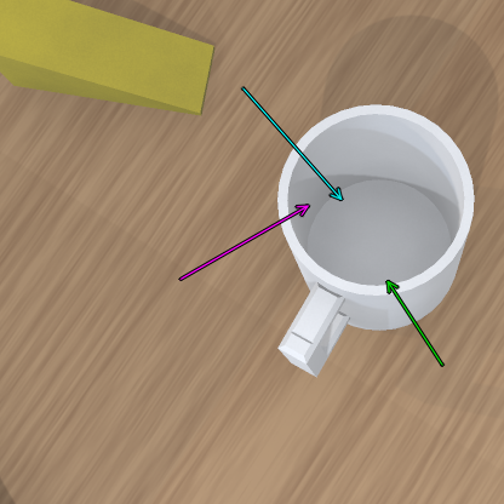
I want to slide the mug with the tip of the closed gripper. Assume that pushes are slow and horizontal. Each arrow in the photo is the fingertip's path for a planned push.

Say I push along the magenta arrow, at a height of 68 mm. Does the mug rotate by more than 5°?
Yes.
